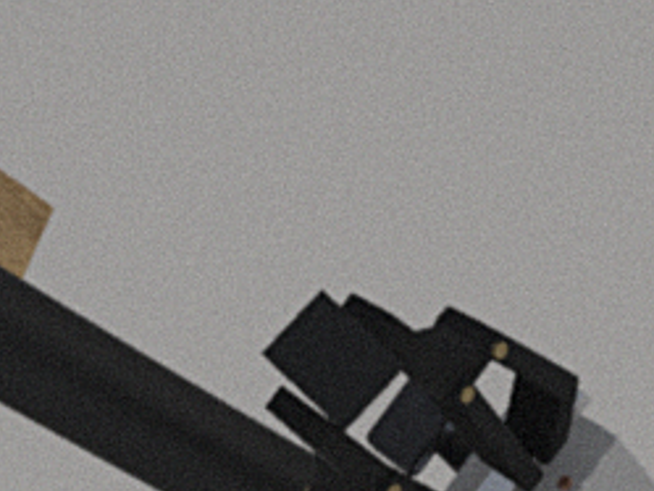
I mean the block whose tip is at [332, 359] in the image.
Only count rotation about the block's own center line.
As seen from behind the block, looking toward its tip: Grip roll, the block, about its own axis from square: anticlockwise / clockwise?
anticlockwise

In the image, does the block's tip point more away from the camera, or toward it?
toward
